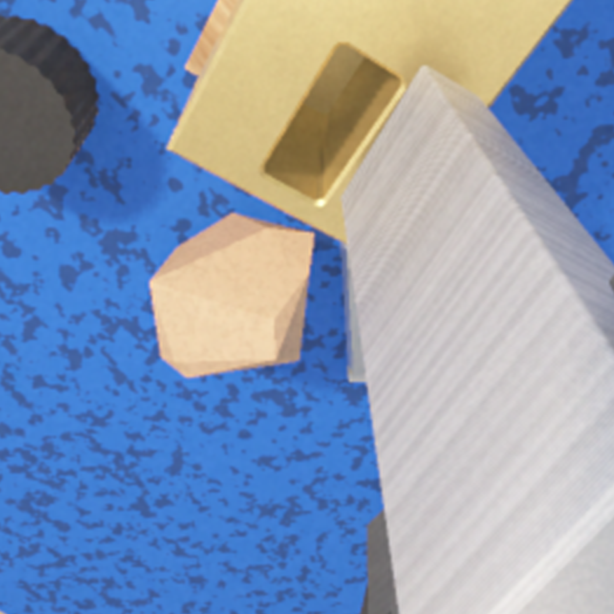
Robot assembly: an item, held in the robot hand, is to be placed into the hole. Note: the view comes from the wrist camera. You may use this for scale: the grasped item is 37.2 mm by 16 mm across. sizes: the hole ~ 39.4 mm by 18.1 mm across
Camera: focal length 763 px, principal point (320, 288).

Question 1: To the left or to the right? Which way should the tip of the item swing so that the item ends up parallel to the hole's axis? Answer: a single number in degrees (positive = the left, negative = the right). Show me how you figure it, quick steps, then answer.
Tip at (407, 148)
50 mm back along its center line: (443, 237)
If it were straight, that would be at (423, 266)
The difference has a component of 19.7 px to the right
At about 5.52 px/mm, that's 19.7 / 5.52 = 3.6 mm
Its back end leans asin(3.6 / 50) = 4° that way, so its tip points to the left
So: -4

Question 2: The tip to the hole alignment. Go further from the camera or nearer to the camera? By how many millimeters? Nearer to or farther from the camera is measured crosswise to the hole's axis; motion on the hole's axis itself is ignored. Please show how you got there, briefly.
Tip at (407, 148), hole at (329, 129)
Gap along the axis ≈ 8.7 mm
Pushed straight in, it lands at (405, 133)
Its miss has a component of 7.7 px further from the camera
Scale that way ≈ 3.76 px/mm
Offset = 7.7 / 3.76 = 2.0 mm
So: Nearer, 2.0 mm

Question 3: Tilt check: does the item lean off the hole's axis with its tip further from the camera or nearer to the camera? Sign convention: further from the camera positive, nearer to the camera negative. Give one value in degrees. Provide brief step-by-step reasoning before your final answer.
Tip at (407, 148)
50 mm back along its center line: (443, 237)
If it were straight, that would be at (423, 266)
The difference has a component of 26.8 px nearer to the camera
At about 4.58 px/mm, that's 26.8 / 4.58 = 5.9 mm
Its back end leans asin(5.9 / 50) = 7° that way, so its tip points further from the camera
So: 7

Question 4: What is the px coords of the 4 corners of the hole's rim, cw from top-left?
(340, 42), (405, 82), (320, 205), (259, 172)

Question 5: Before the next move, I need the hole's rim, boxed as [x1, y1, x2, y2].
[259, 42, 405, 205]

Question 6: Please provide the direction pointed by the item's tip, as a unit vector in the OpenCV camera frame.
[-0.03, -0.48, 0.88]

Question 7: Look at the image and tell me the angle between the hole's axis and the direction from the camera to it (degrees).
24°

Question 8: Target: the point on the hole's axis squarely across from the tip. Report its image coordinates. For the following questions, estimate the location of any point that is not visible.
(328, 144)
